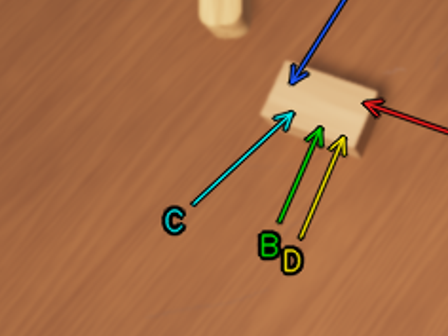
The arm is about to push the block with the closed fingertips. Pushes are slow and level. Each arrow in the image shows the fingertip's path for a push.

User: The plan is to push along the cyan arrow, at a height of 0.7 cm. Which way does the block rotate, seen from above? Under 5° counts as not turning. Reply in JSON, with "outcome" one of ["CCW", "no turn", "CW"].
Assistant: {"outcome": "CW"}
